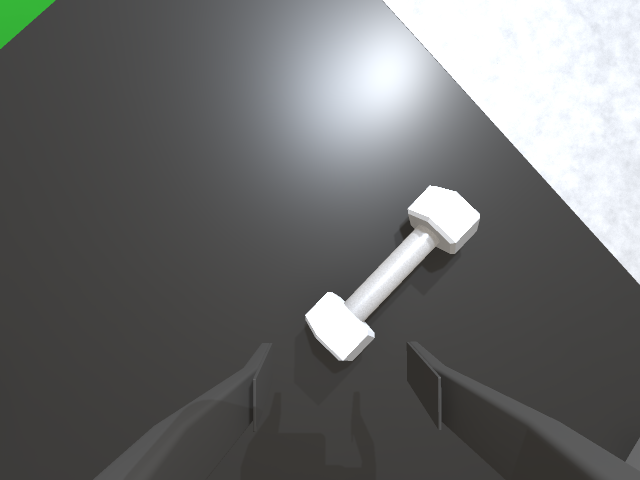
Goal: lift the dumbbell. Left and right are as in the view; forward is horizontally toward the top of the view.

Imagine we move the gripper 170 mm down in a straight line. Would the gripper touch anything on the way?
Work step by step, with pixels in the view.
Path of the gripper's tip: (339, 361) to (328, 297)
Height above the table: 153 mm to -17 mm
After 116 mm, a finger hits the dumbbell at (368, 301).
Answer: Yes.
